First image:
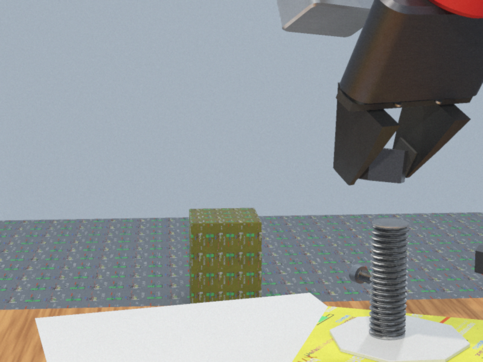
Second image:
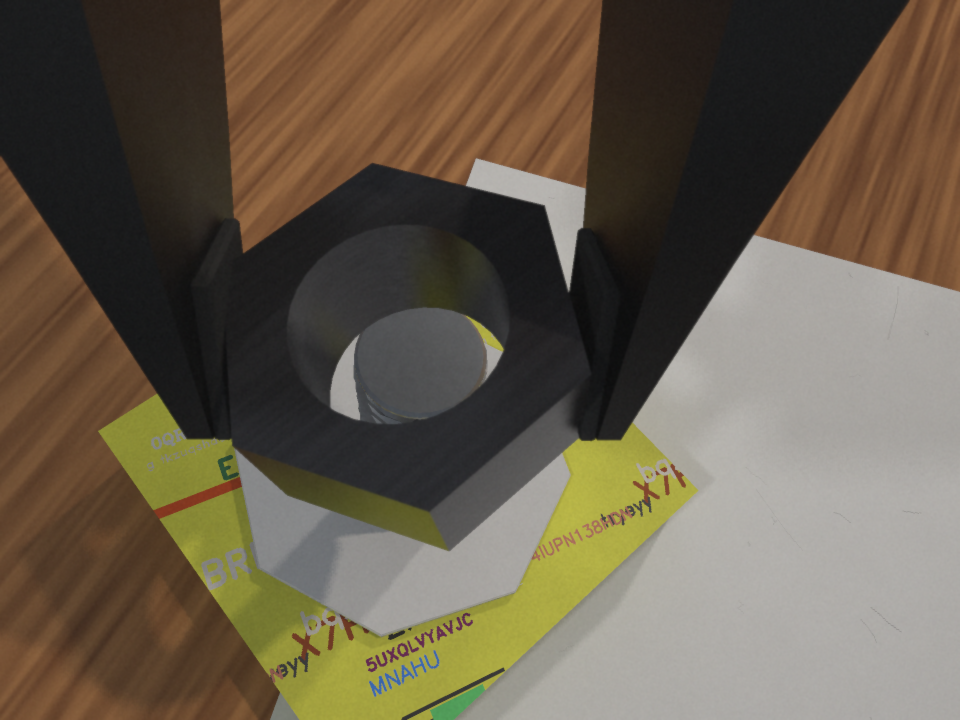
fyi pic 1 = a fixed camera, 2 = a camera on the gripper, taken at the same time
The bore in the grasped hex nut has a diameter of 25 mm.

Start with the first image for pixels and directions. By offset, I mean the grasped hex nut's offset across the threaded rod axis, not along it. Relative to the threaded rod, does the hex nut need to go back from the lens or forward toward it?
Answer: Forward toward the lens, 12.9 mm.
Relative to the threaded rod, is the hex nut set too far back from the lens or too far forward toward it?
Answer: Too far back from the lens, 12.9 mm.
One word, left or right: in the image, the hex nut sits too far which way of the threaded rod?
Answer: left
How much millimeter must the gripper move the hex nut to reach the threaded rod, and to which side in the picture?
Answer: 11.9 mm to the right
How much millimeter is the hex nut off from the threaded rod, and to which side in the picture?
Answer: 11.9 mm to the left
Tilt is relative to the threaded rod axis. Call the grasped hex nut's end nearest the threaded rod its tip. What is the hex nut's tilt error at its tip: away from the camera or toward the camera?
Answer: The tip is off by 7° toward the camera.
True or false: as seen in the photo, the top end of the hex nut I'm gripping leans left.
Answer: False
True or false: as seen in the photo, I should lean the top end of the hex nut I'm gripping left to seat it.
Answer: True
